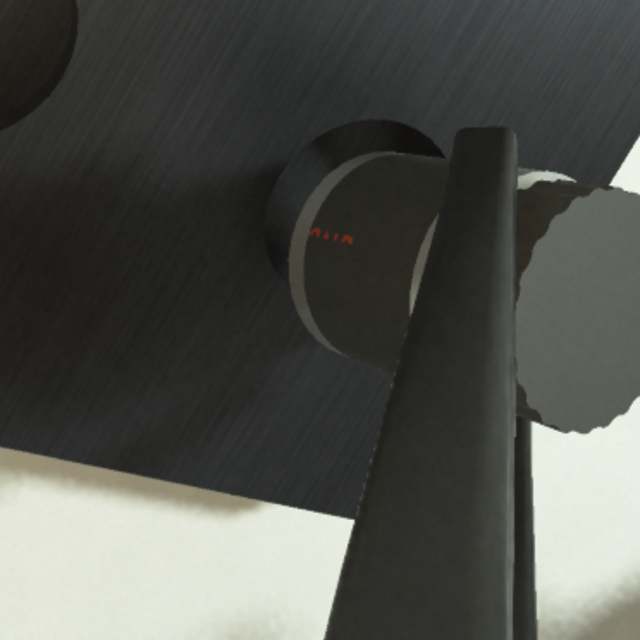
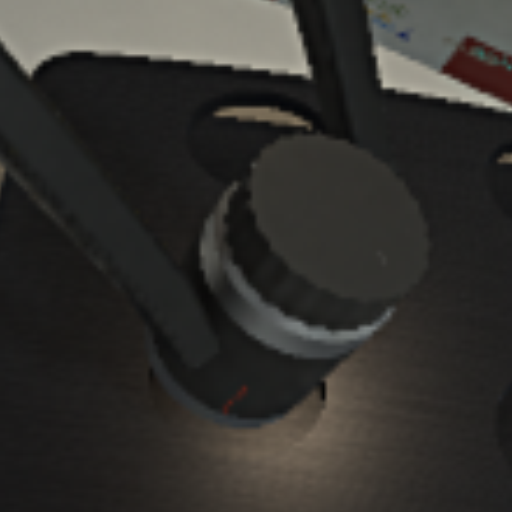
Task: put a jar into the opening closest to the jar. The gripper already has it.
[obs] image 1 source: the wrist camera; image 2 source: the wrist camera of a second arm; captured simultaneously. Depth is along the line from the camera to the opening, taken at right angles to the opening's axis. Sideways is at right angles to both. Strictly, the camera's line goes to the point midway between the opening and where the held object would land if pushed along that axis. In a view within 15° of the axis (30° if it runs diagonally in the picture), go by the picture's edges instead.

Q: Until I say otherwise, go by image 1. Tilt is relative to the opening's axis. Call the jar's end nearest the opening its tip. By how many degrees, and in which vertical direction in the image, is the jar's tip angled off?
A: 18° down

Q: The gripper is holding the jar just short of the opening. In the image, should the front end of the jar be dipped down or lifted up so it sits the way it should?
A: up

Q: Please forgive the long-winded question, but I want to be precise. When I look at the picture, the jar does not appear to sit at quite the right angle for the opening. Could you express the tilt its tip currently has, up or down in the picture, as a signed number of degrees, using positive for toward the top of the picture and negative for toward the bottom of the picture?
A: -18°

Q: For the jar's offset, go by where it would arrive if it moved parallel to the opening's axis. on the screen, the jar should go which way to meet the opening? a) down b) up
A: b

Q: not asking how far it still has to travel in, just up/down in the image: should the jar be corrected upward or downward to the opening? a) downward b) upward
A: b

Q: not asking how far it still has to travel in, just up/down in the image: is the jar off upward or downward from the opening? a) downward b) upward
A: a
